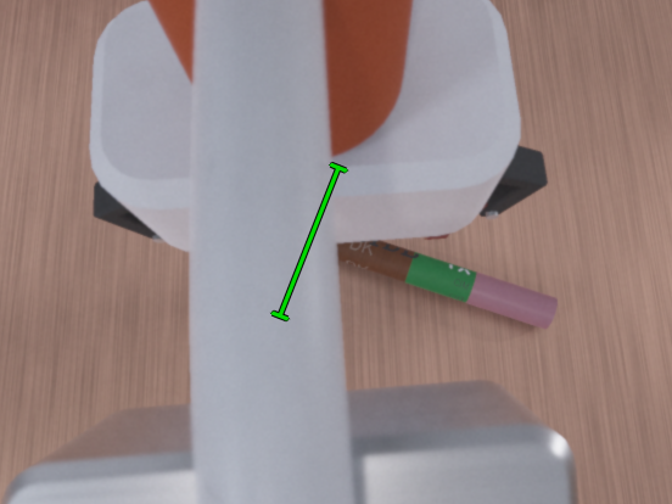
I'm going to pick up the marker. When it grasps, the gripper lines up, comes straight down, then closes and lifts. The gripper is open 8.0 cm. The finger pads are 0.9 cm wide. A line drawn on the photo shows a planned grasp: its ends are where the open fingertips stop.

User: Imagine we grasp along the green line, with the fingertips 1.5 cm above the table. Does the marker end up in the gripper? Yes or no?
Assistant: No
